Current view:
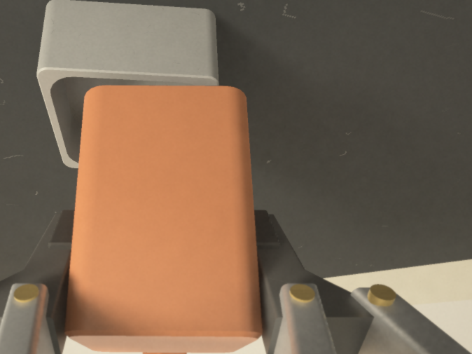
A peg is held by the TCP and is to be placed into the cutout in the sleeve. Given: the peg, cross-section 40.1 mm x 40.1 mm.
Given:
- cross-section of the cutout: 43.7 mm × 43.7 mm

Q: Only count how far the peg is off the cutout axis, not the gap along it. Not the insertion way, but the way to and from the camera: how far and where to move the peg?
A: 11.6 mm farther from the camera
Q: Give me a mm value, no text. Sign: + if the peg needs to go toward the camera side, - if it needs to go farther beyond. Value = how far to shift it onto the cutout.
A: -11.6
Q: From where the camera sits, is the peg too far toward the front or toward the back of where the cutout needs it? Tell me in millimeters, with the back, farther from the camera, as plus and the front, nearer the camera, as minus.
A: -11.6 mm
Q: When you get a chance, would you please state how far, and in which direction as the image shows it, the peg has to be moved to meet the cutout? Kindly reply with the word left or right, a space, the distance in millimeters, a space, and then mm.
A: left 10.5 mm
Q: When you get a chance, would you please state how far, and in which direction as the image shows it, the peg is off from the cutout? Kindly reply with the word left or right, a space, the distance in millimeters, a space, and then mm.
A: right 10.5 mm
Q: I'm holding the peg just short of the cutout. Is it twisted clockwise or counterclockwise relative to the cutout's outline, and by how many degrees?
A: Counterclockwise, 4 degrees.
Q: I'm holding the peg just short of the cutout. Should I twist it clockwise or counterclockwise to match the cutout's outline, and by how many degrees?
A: Clockwise, 4 degrees.
